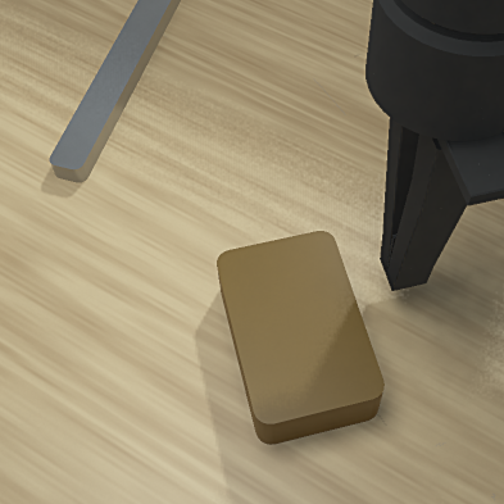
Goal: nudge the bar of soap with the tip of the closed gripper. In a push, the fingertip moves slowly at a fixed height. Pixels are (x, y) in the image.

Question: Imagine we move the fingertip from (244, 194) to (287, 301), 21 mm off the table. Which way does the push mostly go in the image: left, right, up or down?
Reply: down

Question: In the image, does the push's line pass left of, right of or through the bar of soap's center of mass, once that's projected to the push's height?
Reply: Through it

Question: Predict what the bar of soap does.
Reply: It slides along with almost no turn.
